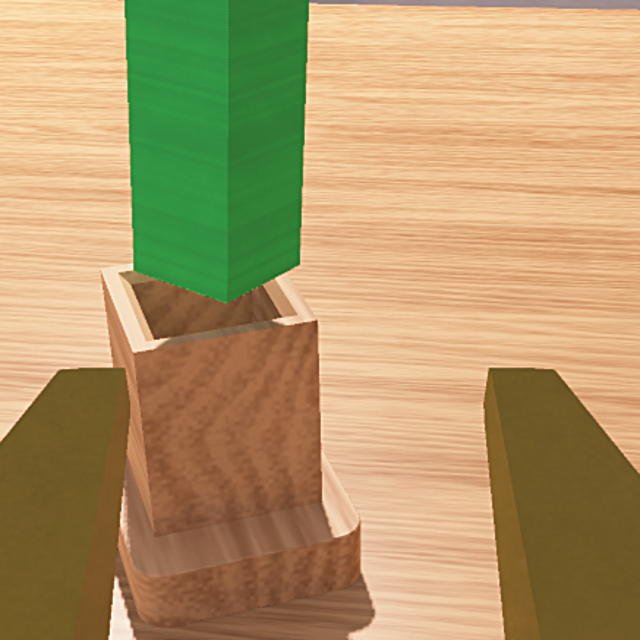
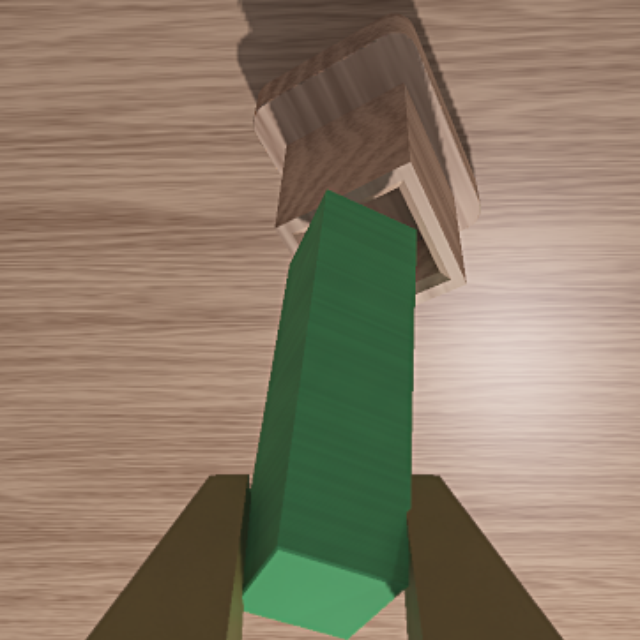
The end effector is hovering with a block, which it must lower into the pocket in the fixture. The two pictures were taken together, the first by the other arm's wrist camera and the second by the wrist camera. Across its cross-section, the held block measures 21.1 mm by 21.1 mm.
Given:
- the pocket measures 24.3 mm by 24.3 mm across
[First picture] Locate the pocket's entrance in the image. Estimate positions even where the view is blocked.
(204, 293)
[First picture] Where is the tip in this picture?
(217, 269)
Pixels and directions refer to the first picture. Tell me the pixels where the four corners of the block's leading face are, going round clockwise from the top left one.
(133, 272), (209, 237), (299, 266), (227, 304)
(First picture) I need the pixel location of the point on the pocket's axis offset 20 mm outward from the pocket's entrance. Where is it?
(197, 195)
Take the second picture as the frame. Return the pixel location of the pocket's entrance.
(373, 257)
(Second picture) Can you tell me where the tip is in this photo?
(351, 246)
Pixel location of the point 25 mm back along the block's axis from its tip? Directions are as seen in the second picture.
(343, 322)
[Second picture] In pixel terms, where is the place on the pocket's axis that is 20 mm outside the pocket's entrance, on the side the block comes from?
(373, 307)
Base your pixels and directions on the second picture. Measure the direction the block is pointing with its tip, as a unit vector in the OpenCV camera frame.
[0.08, -0.81, 0.58]
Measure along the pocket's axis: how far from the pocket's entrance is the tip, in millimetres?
10 mm
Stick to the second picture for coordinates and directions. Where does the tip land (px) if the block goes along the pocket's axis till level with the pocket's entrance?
(351, 223)
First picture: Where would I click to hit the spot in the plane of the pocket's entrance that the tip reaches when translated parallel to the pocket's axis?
(221, 317)
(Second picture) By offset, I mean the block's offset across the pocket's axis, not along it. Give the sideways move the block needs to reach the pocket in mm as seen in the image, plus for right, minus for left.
+5 mm
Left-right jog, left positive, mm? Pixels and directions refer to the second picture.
-5 mm
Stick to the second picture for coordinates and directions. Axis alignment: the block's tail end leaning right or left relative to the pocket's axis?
left
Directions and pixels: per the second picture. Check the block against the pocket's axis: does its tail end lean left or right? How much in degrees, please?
left, 3 deg
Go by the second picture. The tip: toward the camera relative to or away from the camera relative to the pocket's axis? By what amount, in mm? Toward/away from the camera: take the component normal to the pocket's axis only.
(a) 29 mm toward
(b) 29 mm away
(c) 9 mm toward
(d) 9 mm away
c
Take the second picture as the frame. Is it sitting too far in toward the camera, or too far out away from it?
Too far in toward the camera
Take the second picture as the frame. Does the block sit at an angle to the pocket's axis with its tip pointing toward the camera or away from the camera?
toward
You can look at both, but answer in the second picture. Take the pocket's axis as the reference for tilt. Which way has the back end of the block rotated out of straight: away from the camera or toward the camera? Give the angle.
Away from the camera, 4°
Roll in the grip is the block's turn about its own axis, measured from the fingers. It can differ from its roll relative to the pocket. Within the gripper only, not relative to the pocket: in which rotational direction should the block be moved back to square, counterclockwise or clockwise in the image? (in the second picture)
Counterclockwise
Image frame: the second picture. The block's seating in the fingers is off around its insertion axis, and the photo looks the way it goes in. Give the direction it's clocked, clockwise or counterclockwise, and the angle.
clockwise, 24°
